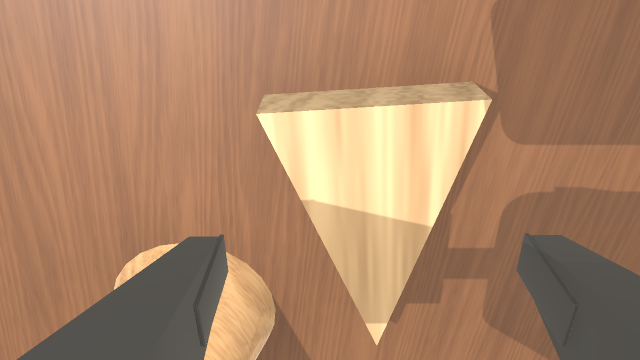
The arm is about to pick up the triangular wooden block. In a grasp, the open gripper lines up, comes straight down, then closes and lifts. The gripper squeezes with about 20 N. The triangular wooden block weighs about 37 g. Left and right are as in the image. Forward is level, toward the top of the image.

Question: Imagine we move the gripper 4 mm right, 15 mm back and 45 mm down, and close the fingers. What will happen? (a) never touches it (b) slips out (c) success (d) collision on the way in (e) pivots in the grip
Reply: c

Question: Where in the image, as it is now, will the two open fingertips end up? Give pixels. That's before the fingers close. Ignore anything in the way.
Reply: (268, 208) and (473, 207)
